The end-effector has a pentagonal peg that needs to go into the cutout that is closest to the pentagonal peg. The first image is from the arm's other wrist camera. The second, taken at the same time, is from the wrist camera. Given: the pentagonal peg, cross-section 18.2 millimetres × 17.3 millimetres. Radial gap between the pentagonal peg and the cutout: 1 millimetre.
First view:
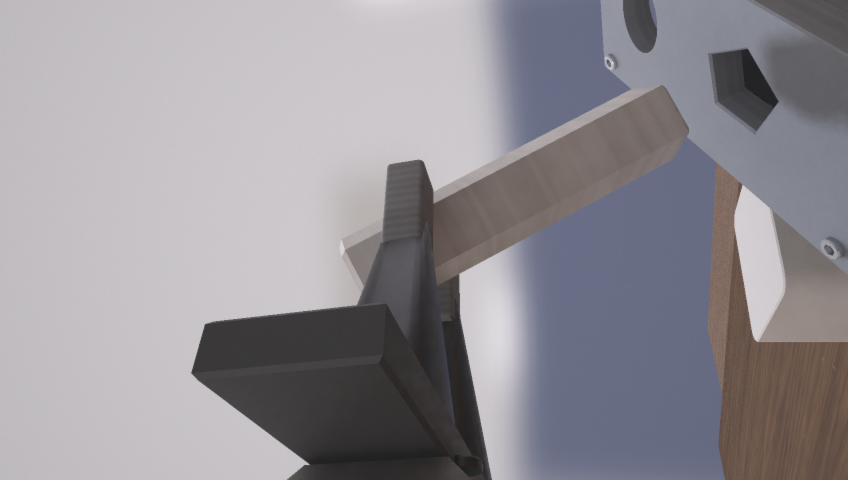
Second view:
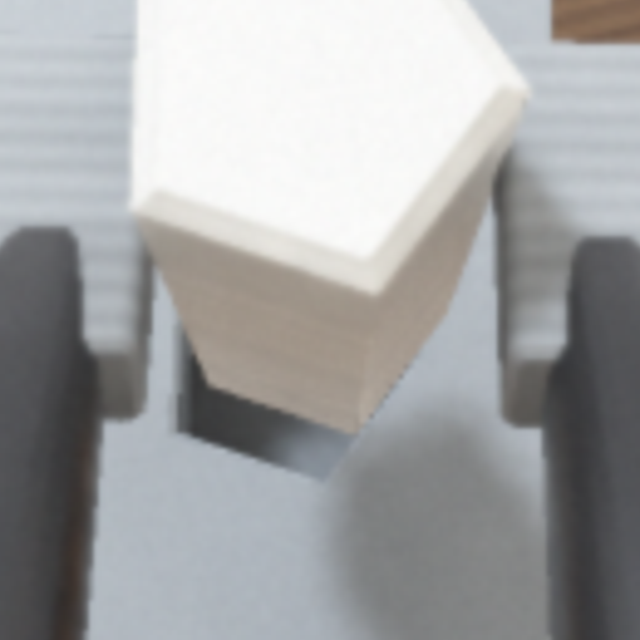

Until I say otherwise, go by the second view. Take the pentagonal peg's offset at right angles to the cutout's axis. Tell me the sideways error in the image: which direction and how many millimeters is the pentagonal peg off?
Right, 4.0 mm
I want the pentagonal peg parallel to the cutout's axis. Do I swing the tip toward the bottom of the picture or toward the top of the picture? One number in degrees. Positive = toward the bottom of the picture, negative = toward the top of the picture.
2
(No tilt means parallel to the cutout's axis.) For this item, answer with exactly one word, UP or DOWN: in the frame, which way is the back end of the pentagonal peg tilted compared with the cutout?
DOWN
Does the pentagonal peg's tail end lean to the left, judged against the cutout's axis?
no
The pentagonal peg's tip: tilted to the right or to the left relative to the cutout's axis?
left
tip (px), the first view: (663, 117)
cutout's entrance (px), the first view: (739, 89)
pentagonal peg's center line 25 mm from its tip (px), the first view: (564, 169)
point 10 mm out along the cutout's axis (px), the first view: (701, 109)
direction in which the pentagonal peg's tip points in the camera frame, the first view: [0.88, -0.46, 0.10]
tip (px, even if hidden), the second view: (317, 313)
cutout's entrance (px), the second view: (284, 355)
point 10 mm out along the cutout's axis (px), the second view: (274, 334)
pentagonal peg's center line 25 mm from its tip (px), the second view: (316, 260)
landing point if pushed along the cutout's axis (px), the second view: (333, 356)
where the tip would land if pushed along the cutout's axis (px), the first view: (742, 75)
